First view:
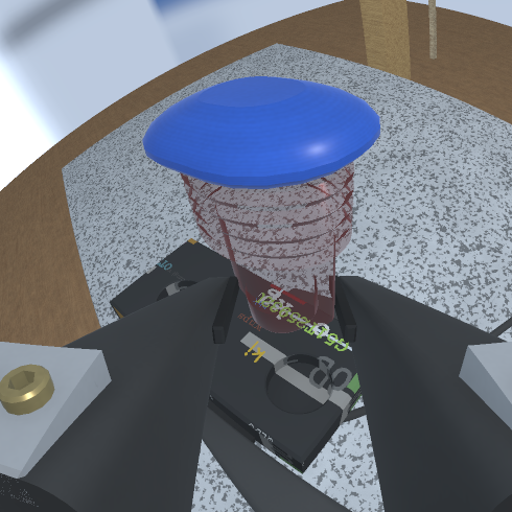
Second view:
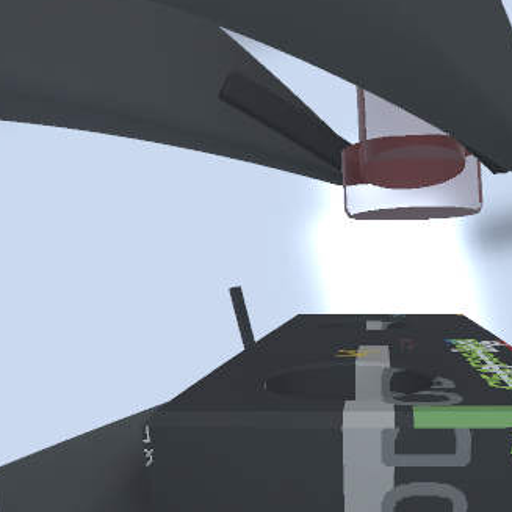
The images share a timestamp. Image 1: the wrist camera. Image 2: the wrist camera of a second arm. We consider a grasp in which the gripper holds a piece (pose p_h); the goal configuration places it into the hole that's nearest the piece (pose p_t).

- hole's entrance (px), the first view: (299, 381)
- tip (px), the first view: (284, 306)
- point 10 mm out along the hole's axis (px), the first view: (298, 366)
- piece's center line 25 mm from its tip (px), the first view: (273, 239)
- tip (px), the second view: (414, 214)
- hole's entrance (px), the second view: (348, 377)
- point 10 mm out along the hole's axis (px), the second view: (347, 294)
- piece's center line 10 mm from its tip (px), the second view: (410, 143)
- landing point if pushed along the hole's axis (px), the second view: (412, 361)
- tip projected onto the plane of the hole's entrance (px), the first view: (287, 345)
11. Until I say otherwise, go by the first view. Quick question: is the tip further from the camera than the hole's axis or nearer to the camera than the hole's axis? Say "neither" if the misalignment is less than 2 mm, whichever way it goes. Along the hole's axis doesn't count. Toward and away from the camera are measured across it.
further
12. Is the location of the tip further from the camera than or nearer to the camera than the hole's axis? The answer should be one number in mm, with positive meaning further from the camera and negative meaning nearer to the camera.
13.5
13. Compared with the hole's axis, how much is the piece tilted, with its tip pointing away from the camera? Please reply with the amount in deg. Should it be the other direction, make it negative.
1.6
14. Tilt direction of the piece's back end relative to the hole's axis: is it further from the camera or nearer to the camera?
nearer
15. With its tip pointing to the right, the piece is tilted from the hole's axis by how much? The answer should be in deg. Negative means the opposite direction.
2.5
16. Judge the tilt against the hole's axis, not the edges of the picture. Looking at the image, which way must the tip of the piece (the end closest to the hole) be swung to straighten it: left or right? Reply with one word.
left
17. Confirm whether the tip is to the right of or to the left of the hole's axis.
left
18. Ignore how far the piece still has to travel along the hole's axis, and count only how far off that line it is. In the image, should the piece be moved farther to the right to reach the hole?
Yes
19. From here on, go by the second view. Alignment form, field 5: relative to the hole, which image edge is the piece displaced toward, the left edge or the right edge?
Right edge
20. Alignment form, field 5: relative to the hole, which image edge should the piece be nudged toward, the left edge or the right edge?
Left edge
